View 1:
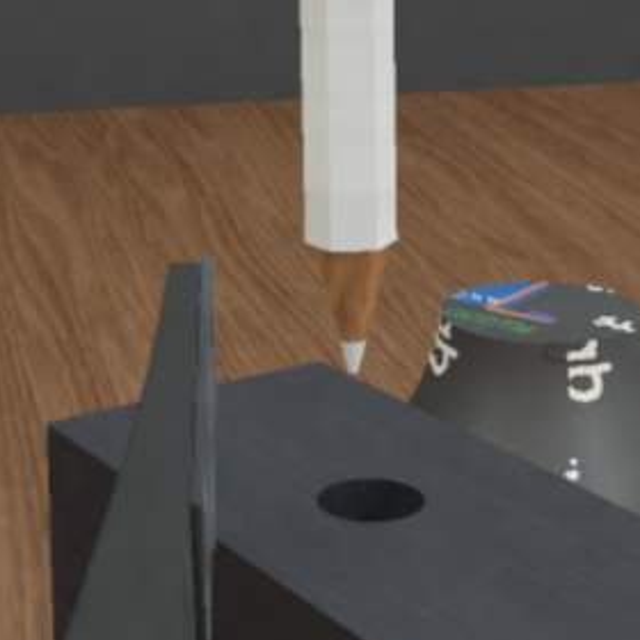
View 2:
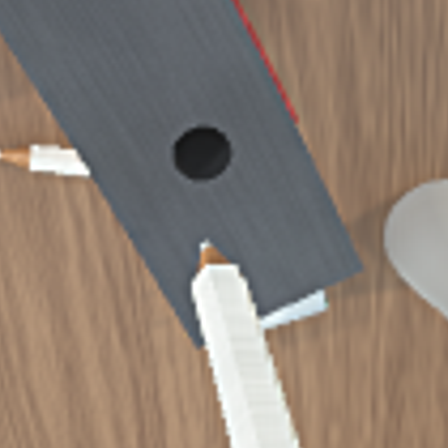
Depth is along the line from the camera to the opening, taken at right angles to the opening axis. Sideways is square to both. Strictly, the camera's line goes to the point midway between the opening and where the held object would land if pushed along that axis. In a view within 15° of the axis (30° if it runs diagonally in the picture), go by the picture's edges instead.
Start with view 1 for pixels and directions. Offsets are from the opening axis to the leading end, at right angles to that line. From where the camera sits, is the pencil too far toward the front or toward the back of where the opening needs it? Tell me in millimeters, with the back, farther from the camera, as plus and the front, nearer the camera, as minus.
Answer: +12.7 mm
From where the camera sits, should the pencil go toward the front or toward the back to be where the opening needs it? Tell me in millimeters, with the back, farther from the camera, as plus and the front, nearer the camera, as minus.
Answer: -12.7 mm
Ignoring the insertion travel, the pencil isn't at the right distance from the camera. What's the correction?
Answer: Bring it closer to the camera.
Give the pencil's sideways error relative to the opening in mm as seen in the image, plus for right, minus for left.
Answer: -1.6 mm
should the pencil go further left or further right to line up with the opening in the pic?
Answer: further right
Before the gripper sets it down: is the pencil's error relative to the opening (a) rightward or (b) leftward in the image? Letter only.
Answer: b
